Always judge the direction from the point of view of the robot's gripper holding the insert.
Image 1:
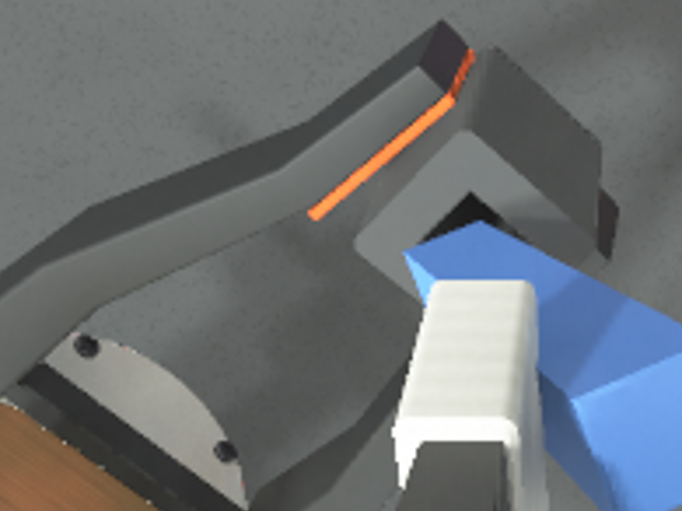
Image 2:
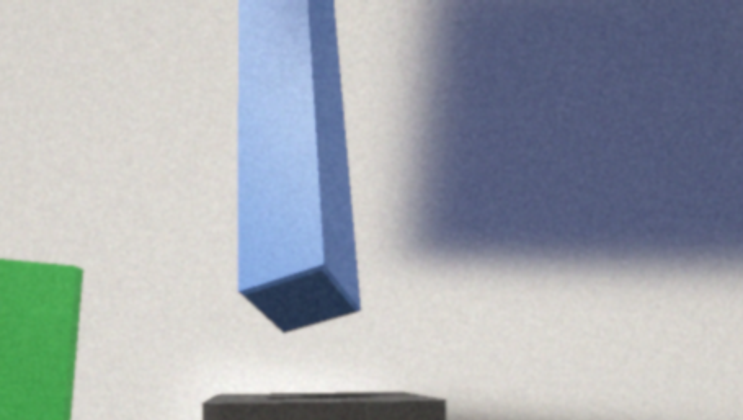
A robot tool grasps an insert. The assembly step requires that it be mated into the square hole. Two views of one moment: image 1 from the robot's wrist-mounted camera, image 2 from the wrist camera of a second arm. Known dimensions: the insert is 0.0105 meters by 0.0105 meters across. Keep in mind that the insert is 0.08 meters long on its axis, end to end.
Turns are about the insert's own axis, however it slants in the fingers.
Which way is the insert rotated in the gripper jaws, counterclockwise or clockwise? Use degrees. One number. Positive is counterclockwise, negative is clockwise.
+19
